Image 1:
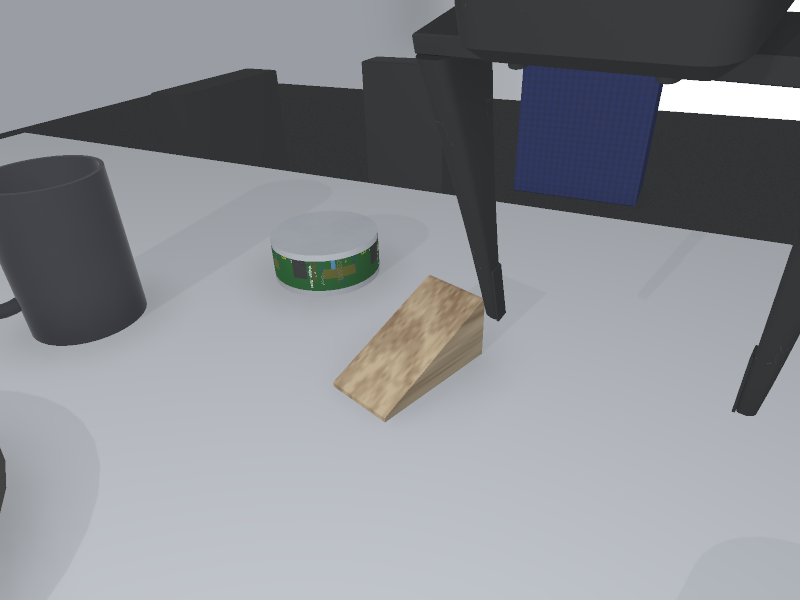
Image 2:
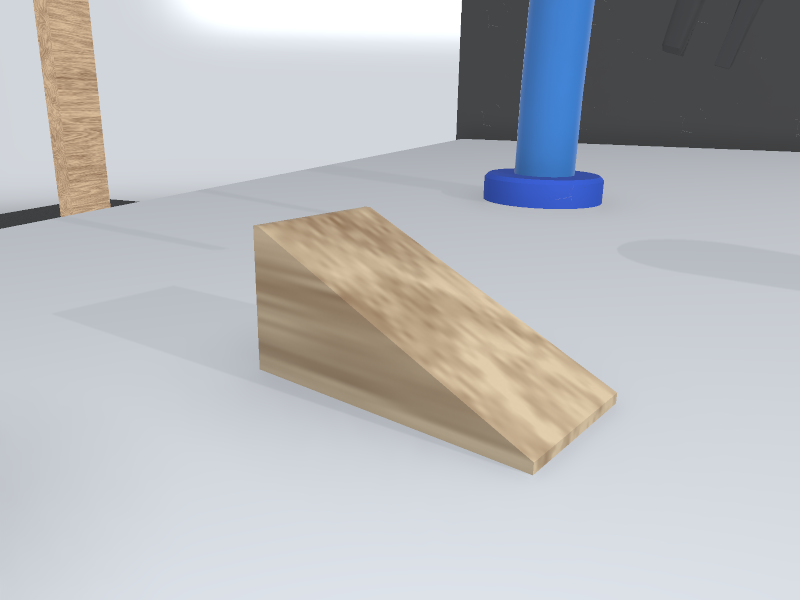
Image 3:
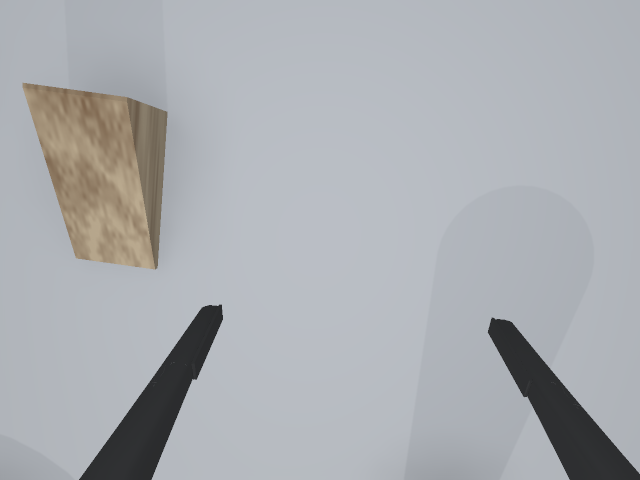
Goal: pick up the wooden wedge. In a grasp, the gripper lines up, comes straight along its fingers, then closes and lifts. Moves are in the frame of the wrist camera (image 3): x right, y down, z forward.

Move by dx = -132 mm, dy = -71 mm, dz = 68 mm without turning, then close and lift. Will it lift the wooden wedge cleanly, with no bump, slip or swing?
Yes
